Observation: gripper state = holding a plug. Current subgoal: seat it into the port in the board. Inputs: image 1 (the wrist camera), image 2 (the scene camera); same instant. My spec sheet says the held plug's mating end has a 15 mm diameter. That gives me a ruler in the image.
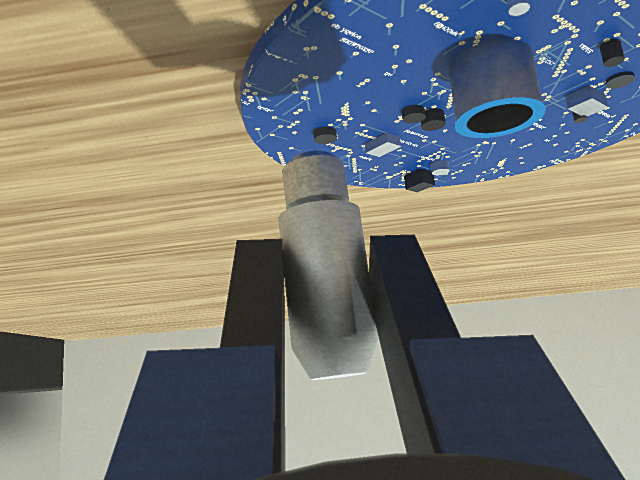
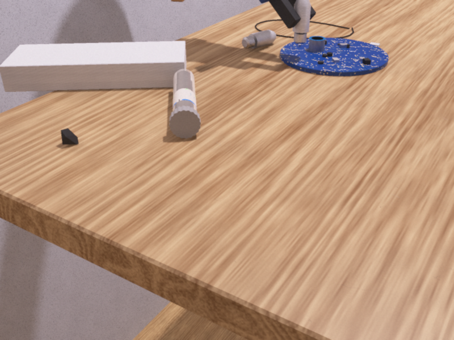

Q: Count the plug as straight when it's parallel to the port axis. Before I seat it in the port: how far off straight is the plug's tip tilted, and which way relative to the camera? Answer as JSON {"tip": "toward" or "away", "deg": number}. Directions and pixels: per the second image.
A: {"tip": "toward", "deg": 3}
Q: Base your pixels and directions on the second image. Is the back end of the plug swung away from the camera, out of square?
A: Yes
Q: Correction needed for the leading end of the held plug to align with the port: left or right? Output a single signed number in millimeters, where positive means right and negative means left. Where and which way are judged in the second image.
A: 21
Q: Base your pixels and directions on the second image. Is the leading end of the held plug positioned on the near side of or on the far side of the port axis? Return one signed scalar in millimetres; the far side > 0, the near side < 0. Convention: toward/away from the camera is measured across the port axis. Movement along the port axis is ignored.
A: -40
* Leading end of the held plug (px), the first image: (312, 160)
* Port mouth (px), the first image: (499, 119)
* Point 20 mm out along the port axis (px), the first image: (512, 198)
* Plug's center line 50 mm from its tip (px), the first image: (338, 370)
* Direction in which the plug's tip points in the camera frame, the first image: [-0.12, -0.96, 0.27]
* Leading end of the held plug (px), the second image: (299, 42)
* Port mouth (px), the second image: (317, 38)
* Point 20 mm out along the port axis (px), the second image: (318, 22)
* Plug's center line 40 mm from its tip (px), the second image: (302, 8)
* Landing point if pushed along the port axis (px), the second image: (299, 47)
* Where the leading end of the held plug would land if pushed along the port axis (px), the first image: (310, 139)
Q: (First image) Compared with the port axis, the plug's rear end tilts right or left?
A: Right
